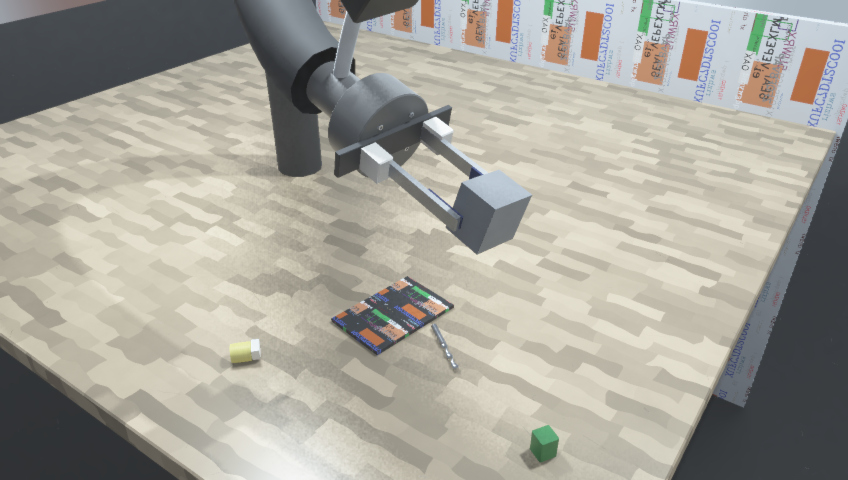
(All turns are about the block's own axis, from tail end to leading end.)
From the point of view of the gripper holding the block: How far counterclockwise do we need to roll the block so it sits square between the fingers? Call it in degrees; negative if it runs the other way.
-10
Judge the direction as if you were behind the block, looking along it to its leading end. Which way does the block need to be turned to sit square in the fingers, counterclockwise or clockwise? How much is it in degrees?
clockwise, 10 degrees
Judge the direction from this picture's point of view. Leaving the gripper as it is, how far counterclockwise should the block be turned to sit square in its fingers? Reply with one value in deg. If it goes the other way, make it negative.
10
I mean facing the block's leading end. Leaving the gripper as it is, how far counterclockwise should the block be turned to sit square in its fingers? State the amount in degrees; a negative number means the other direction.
10
